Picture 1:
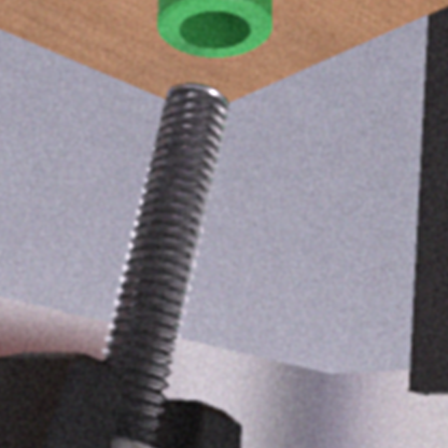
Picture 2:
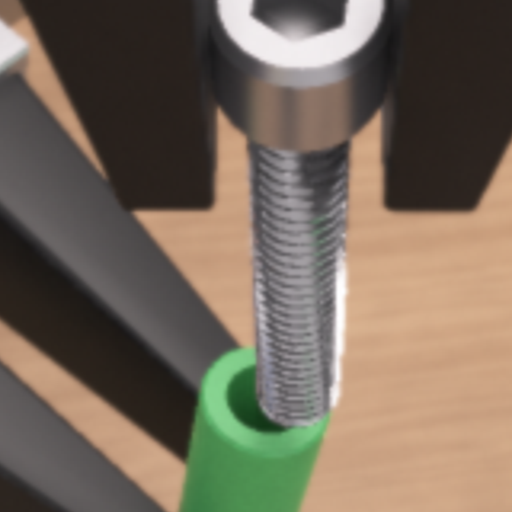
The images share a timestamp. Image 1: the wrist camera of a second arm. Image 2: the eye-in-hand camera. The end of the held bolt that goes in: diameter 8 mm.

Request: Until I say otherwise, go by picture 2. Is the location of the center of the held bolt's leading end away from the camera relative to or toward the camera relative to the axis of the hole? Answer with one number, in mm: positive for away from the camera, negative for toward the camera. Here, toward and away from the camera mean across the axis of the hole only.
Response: -3.6
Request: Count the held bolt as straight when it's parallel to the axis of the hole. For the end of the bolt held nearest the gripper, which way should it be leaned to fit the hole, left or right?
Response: right
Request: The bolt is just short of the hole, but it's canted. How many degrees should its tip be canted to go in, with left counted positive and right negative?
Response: +8.2°
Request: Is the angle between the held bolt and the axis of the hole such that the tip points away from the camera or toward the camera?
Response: Away
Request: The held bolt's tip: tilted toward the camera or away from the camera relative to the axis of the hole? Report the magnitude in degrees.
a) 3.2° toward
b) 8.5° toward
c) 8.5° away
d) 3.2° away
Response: c
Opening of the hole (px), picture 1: (214, 30)
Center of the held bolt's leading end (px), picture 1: (198, 99)
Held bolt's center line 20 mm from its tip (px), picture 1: (162, 253)
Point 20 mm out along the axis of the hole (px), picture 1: (214, 191)
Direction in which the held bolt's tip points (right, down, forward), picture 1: [0.20, -0.93, 0.33]
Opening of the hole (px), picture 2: (266, 398)
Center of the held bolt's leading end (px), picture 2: (297, 393)
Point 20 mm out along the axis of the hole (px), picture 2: (301, 261)
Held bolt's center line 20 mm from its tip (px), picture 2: (298, 266)
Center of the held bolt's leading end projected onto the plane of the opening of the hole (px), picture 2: (285, 434)
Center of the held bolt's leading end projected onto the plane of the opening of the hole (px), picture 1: (198, 48)
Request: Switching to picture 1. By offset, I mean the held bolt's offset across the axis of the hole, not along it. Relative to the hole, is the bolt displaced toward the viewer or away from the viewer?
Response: Away from the viewer
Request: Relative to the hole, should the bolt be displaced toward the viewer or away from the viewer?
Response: Toward the viewer
